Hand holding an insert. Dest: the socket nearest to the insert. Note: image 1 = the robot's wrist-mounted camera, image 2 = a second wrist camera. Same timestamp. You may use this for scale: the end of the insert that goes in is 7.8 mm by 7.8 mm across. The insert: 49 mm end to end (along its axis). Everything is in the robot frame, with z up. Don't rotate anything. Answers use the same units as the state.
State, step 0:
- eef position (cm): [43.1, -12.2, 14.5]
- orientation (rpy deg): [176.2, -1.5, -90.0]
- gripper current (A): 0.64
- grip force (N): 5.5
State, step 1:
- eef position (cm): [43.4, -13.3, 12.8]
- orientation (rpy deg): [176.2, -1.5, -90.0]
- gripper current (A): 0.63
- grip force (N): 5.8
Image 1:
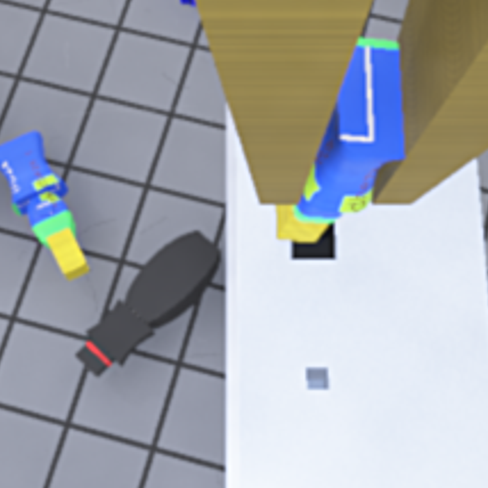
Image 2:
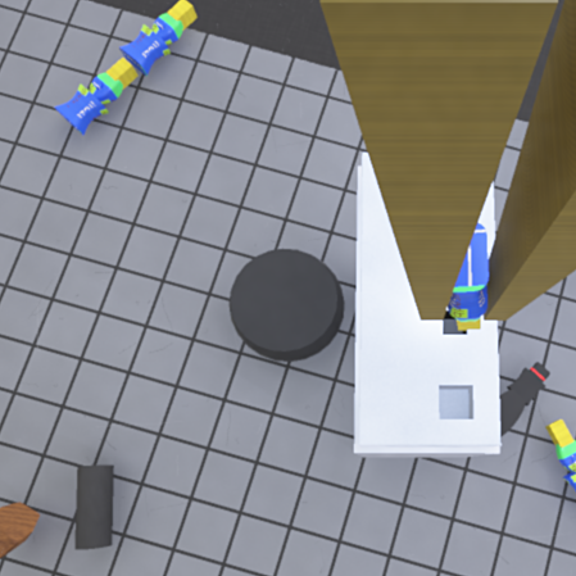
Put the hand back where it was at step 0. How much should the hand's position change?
[-0.3, 1.1, 1.7]

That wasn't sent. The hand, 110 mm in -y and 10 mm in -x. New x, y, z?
[42.4, -24.3, 12.8]
